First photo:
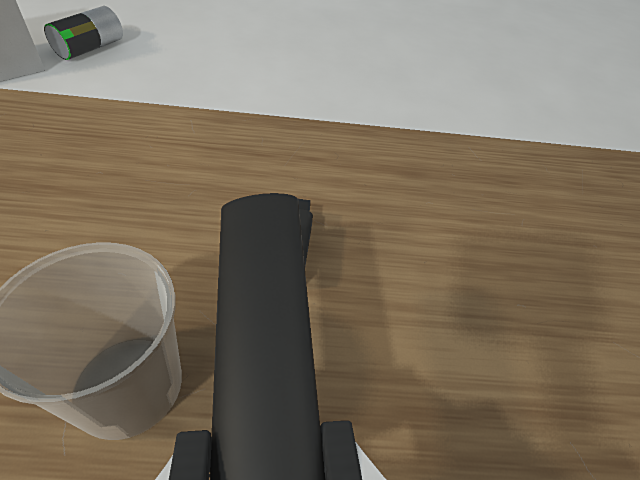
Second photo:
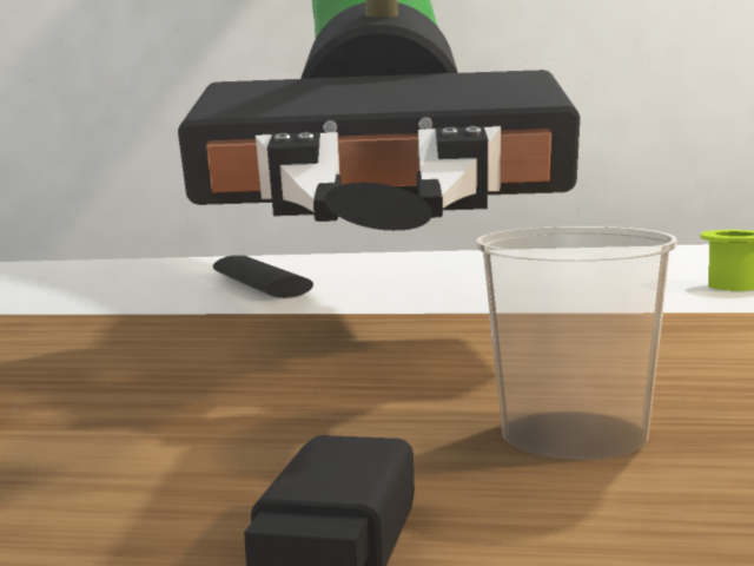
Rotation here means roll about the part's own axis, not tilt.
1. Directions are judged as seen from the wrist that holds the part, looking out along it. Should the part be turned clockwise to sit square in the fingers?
yes

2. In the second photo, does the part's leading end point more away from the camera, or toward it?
toward

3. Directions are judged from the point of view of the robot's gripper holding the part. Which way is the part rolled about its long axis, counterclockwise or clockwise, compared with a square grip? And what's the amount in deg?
counterclockwise, 11°
